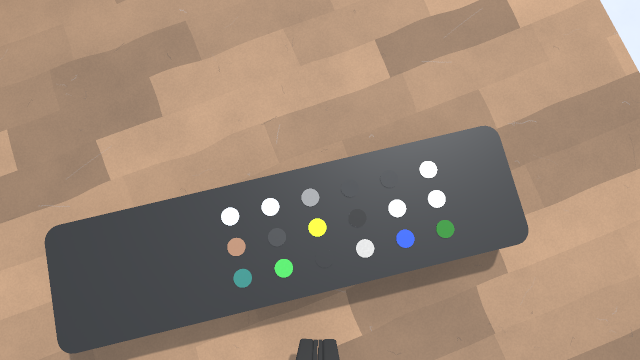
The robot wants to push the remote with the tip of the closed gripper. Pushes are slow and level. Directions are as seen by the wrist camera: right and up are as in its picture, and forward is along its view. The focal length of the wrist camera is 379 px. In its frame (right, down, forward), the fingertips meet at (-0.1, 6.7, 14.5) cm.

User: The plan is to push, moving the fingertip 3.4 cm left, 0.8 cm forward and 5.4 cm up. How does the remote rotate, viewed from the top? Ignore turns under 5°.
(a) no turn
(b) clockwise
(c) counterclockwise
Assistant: b
